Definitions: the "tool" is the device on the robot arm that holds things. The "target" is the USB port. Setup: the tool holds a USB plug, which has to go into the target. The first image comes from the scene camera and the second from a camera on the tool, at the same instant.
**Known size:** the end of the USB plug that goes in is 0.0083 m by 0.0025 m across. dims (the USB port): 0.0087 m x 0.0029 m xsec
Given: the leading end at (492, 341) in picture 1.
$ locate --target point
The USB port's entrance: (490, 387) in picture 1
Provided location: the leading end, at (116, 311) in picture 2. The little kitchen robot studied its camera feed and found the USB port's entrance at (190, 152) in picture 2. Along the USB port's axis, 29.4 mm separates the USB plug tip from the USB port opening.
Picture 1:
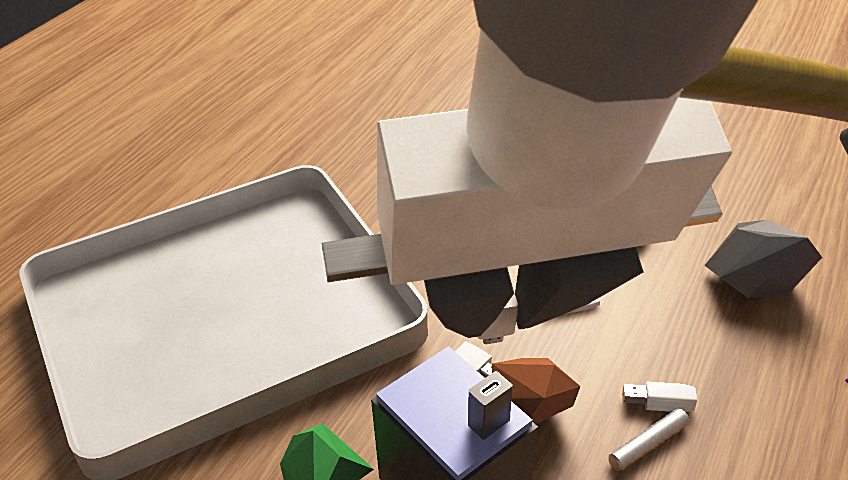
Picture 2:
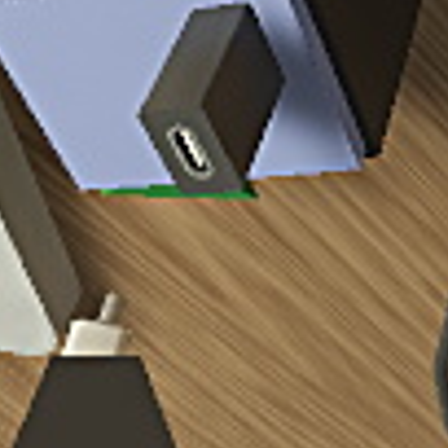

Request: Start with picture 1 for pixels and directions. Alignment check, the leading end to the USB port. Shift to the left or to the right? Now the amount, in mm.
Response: left, 0.2 mm
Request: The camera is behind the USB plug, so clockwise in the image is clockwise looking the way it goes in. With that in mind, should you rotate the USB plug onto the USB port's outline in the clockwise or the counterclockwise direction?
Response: Rotate it in the counterclockwise direction.
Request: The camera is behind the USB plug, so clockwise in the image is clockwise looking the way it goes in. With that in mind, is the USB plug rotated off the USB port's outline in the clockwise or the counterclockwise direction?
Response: It's rotated off in the clockwise direction.
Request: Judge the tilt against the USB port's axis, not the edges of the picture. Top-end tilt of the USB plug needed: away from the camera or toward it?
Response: The top end needs tilting 6° away from the camera.
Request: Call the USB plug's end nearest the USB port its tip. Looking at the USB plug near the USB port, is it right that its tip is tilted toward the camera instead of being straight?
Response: No
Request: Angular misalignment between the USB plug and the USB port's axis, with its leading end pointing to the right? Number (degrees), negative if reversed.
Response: -3
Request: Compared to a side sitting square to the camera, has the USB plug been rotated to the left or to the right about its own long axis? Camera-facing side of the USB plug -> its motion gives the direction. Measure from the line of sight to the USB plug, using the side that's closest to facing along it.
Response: right
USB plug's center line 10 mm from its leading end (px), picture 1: (494, 326)
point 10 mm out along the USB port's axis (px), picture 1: (491, 372)
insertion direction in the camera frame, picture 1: [0.02, 0.75, 0.67]
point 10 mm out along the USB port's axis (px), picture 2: (167, 202)
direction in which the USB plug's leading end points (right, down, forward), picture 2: [0.25, -0.63, 0.74]
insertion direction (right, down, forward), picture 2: [0.36, -0.62, 0.70]
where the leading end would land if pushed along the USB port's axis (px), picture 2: (191, 151)
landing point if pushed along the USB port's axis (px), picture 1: (490, 387)
